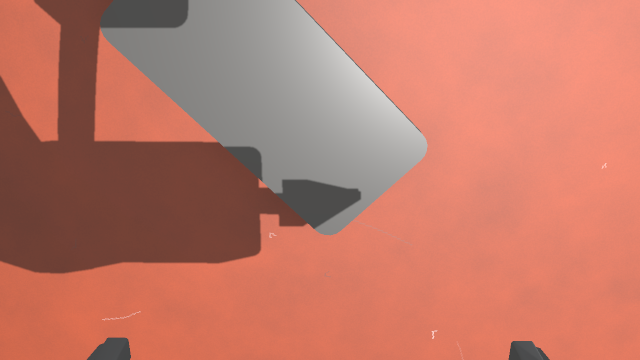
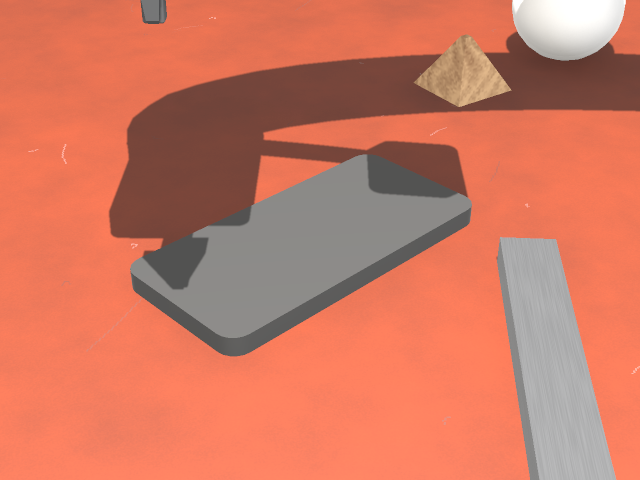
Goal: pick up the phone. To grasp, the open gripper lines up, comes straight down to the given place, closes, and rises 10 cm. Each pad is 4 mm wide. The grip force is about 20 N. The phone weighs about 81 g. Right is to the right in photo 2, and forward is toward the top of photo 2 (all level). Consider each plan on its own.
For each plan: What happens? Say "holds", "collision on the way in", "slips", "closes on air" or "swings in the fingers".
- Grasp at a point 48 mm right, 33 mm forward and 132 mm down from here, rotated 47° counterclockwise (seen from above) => holds
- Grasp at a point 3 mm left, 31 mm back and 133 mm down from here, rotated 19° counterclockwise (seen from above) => slips
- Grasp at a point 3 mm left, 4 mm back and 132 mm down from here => slips
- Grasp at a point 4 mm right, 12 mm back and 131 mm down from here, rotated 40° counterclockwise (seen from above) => holds
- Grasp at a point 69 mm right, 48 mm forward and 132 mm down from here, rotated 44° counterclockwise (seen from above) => holds
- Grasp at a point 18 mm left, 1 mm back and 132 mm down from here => slips
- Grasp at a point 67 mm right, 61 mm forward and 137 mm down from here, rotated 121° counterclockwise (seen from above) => collision on the way in
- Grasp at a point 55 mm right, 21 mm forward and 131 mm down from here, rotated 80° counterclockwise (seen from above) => collision on the way in
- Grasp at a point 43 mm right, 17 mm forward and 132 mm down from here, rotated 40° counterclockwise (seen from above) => holds
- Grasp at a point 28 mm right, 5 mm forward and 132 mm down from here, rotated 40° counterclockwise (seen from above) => holds
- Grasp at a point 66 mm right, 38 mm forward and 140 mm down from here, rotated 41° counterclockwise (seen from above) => collision on the way in
